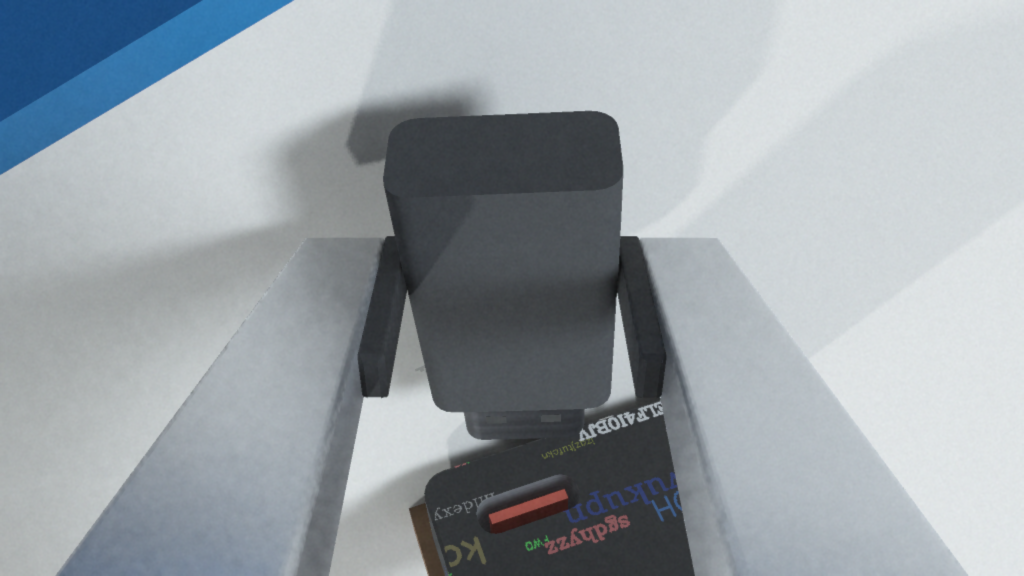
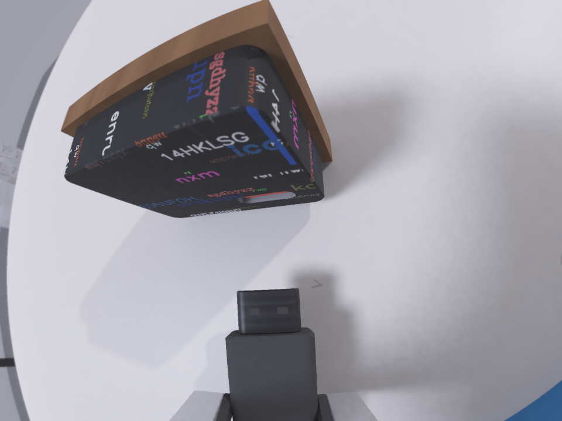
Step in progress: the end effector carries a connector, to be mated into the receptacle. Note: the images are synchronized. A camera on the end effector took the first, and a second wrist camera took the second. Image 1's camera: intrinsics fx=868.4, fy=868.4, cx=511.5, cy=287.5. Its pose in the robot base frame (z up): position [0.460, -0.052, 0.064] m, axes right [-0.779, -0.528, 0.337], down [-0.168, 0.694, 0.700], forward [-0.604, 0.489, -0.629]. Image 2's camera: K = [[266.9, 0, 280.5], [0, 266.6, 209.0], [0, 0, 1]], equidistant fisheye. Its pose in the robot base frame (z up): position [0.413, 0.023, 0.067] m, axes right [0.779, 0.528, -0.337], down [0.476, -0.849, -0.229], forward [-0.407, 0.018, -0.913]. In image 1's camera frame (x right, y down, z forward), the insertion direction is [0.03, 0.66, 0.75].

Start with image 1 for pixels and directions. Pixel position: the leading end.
(525, 421)
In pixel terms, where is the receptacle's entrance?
(528, 503)
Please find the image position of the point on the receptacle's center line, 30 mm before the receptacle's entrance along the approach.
(525, 372)
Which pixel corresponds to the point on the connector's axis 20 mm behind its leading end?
(516, 315)
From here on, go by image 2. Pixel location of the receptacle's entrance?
(265, 197)
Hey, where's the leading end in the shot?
(267, 289)
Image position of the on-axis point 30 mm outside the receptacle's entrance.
(268, 328)
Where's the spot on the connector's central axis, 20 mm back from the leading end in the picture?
(272, 376)
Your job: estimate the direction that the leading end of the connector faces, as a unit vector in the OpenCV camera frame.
[-0.05, -0.96, 0.28]
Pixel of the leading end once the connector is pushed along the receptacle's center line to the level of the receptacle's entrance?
(266, 196)
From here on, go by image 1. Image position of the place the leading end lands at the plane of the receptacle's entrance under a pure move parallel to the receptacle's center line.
(527, 508)
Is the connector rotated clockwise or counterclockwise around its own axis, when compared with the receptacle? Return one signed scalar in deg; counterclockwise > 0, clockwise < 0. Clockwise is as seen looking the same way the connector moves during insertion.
-20
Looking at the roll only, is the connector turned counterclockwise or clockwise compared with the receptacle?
clockwise
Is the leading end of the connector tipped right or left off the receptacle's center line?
right
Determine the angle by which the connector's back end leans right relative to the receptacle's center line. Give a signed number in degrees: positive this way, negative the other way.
-2
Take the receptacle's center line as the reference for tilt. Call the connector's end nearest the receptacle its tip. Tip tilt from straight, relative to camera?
2° away from the camera.
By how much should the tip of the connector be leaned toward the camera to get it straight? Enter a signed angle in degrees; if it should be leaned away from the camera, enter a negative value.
2°
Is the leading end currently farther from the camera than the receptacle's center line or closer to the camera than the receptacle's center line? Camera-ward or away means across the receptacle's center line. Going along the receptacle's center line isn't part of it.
closer
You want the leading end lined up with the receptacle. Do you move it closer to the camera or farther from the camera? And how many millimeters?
1 mm farther
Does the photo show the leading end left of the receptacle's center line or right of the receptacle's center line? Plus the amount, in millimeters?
0 mm
